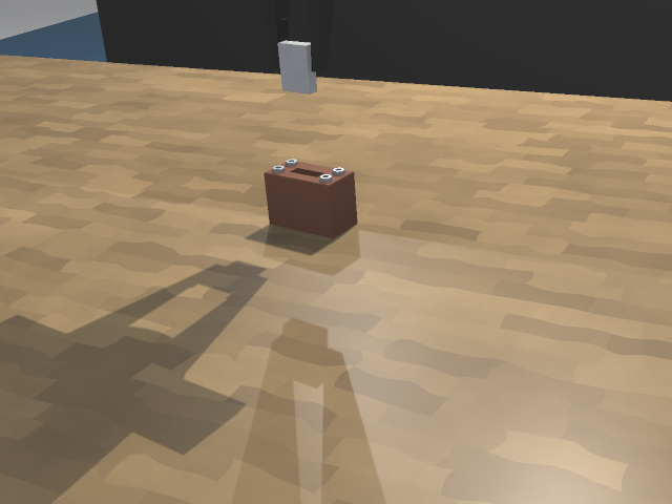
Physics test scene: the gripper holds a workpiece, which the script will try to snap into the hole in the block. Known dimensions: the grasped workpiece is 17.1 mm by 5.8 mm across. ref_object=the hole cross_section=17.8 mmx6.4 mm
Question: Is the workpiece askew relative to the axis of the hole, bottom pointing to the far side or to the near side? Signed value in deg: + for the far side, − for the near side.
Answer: 0.1
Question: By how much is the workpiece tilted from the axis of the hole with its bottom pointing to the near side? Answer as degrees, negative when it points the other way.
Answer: -0.1
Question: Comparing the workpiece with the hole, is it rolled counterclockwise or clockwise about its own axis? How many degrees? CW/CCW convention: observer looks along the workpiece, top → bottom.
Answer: 0.0°
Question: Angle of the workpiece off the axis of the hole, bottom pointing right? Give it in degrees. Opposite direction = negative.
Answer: -0.1
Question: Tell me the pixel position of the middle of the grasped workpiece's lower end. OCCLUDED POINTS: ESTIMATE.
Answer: (299, 91)
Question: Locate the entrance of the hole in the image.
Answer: (307, 172)
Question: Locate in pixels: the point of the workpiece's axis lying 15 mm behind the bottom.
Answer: (297, 60)
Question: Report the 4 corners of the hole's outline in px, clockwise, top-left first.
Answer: (289, 171), (297, 167), (325, 173), (317, 177)
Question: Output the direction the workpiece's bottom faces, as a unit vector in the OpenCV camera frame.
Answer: [0.07, 0.90, 0.42]
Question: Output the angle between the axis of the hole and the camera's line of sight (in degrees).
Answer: 70.2
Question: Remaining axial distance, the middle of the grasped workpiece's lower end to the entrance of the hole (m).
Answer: 0.042 m
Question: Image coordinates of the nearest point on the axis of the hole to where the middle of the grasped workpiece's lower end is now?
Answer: (299, 91)
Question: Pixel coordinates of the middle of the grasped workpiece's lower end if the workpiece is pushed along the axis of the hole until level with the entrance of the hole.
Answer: (307, 172)
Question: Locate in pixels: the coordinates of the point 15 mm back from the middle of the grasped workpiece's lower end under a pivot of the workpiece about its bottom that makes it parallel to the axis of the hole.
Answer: (296, 60)
